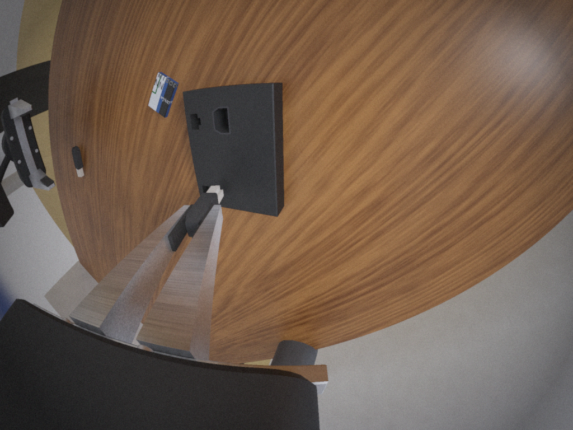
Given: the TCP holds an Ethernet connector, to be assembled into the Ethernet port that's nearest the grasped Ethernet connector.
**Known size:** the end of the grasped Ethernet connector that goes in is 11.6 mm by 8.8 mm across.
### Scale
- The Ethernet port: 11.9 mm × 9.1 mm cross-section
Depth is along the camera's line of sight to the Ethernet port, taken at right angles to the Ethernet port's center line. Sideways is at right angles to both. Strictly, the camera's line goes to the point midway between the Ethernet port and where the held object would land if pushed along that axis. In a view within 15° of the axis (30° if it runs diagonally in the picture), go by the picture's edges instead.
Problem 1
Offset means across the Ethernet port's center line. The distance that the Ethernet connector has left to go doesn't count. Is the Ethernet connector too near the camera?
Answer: Yes
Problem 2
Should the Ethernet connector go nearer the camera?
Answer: No
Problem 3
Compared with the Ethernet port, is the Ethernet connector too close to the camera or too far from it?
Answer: Too close
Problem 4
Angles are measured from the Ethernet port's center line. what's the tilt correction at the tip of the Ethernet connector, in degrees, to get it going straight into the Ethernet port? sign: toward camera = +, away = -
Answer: +17°
